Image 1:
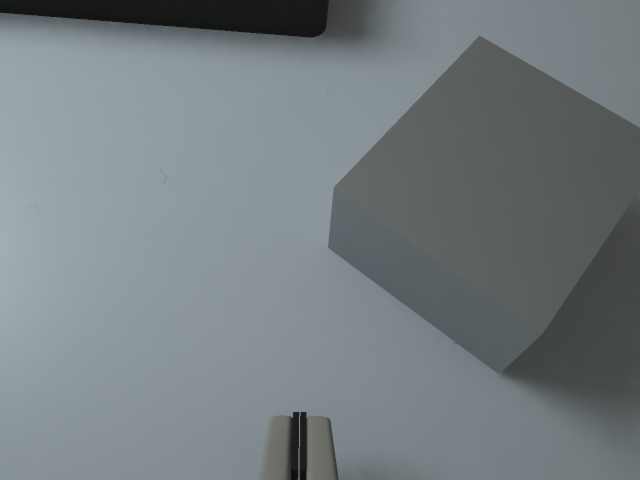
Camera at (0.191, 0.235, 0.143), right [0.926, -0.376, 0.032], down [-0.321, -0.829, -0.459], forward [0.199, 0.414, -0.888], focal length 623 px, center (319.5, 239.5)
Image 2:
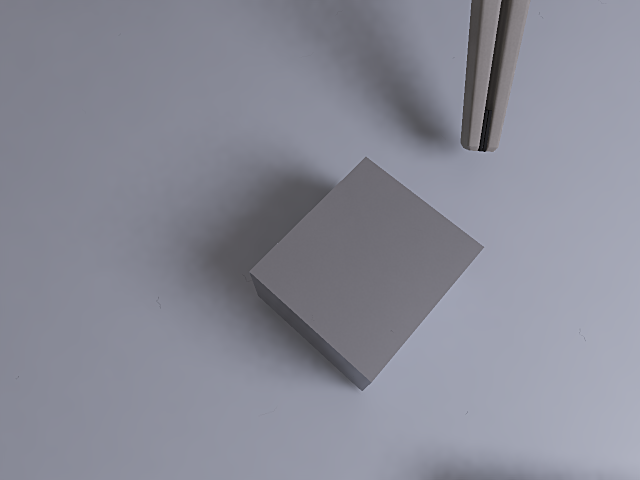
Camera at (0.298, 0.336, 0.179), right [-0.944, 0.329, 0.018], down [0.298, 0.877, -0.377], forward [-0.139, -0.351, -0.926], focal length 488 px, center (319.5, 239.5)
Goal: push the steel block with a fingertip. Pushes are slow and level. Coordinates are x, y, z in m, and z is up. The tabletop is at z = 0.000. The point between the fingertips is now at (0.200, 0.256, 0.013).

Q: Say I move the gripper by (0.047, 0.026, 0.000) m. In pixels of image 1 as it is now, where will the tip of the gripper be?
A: (446, 253)

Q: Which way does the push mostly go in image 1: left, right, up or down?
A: up

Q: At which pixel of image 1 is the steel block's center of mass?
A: (488, 199)

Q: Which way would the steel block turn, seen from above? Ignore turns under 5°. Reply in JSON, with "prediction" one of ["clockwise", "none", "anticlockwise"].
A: {"prediction": "none"}
